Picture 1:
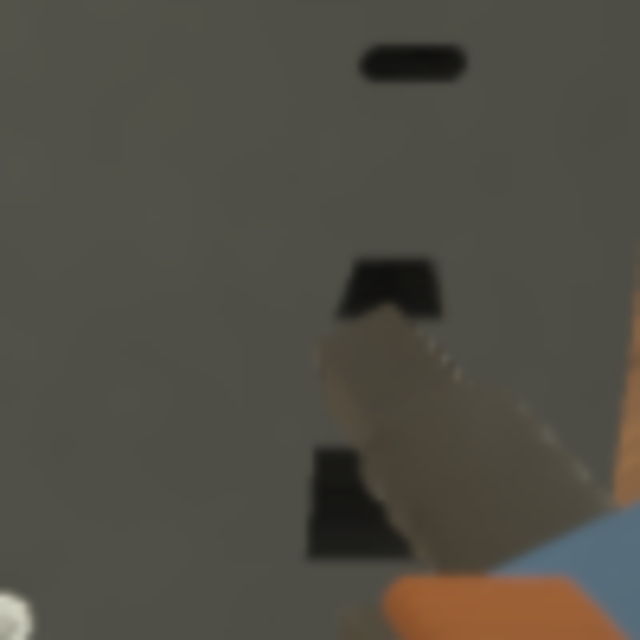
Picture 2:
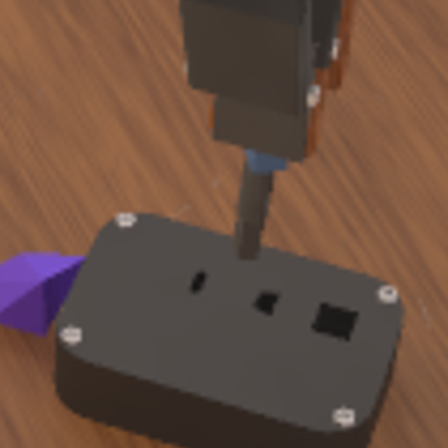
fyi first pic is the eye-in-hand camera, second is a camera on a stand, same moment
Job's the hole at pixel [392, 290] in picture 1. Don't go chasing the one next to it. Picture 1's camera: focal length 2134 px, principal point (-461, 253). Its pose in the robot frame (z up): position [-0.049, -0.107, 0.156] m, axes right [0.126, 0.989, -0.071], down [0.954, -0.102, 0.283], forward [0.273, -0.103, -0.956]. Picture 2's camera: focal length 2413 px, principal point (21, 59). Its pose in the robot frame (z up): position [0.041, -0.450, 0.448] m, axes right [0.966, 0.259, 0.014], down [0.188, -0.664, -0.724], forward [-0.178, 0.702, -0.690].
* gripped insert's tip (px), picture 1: (366, 350)
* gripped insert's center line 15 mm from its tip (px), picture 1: (448, 450)
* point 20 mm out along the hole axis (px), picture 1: (488, 381)
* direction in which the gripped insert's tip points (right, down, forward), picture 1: [0.06, -0.33, 0.94]
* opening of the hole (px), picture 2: (266, 301)
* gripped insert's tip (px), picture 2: (243, 250)
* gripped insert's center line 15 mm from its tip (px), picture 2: (252, 207)
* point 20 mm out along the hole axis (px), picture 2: (273, 246)
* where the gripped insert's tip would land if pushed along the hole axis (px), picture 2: (234, 326)
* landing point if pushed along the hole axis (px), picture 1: (255, 229)
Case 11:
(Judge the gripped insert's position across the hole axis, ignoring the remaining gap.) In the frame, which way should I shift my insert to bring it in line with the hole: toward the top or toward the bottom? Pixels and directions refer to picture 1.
bottom
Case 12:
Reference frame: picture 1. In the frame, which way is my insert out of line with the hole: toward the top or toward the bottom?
top
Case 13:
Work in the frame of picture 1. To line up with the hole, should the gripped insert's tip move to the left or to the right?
right
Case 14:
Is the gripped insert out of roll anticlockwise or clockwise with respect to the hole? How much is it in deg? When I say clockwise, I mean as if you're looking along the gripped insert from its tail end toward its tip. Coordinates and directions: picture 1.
31° anticlockwise
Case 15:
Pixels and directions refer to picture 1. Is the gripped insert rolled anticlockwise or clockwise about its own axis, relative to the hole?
anticlockwise
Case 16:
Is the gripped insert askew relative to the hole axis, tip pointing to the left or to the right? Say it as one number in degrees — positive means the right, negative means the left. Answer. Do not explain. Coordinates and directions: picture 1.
0
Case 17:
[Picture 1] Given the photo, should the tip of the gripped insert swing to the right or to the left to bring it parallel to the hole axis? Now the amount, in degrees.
0°
